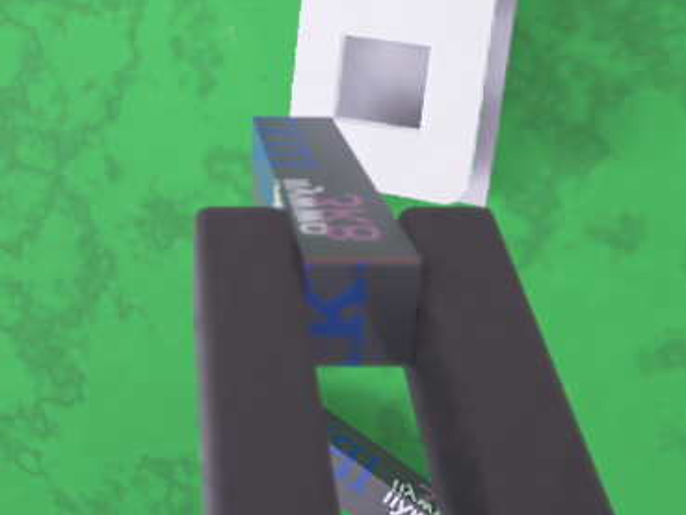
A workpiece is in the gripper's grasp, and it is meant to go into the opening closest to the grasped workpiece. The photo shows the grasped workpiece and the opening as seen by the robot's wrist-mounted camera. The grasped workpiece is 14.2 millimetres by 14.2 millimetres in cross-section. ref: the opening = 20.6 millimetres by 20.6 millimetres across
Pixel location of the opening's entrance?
(381, 83)
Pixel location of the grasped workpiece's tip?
(290, 153)
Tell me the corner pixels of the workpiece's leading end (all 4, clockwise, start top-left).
(252, 115), (331, 115), (327, 190), (250, 190)
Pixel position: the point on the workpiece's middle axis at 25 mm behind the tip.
(311, 202)
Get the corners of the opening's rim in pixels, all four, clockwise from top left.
(343, 34), (430, 46), (419, 132), (333, 118)
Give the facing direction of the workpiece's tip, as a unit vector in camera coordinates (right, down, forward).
[0.00, -0.25, 0.97]
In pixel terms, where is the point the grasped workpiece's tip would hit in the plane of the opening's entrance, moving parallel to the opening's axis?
(368, 91)
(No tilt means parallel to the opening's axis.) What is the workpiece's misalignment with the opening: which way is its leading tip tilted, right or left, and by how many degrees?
Left, 24 degrees
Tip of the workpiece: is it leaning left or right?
Left.
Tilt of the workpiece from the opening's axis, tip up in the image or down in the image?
up
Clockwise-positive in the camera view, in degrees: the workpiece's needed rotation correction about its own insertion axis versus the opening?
4°
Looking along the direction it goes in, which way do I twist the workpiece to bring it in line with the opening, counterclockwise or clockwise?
Twist it 4° clockwise.
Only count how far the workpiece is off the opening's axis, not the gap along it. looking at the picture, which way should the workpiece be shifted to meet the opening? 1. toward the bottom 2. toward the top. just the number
2
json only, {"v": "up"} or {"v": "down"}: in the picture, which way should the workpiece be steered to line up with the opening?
{"v": "up"}
